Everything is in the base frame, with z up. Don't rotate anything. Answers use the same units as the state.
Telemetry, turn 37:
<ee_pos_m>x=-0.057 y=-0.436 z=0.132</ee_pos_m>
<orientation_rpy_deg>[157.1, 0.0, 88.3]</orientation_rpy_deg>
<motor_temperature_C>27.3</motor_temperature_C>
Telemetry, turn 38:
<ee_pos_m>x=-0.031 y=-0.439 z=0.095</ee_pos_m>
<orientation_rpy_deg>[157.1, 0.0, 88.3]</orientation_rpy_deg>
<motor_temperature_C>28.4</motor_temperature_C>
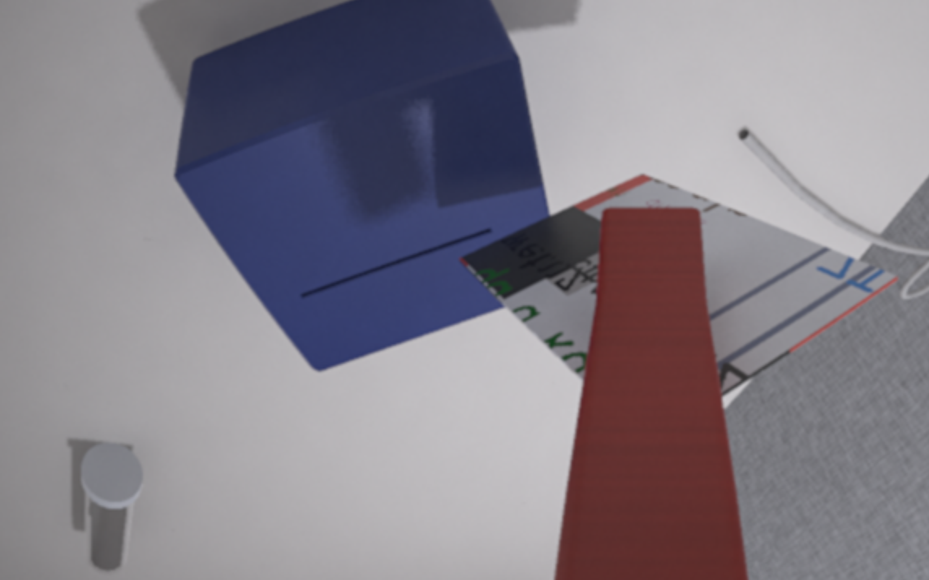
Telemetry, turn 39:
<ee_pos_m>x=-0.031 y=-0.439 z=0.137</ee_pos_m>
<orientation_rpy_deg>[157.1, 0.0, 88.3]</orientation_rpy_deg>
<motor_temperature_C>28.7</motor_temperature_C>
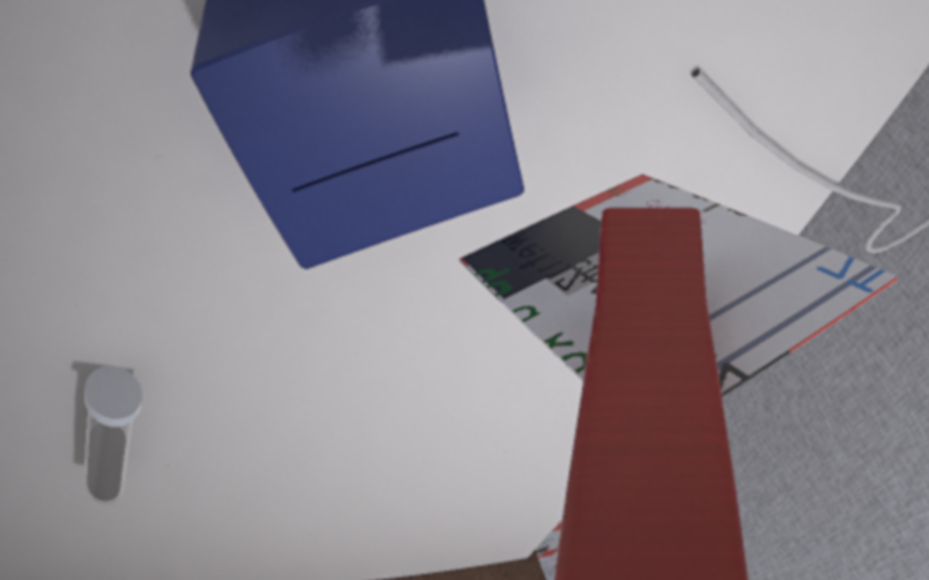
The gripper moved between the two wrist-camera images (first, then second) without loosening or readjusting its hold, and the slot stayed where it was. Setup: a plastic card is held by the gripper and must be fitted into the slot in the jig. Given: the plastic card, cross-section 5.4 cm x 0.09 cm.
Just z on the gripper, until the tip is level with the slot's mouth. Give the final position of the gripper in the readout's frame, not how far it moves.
x=-0.031 y=-0.439 z=0.087

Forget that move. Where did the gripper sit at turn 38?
x=-0.031 y=-0.439 z=0.095

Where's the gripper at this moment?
x=-0.031 y=-0.439 z=0.137
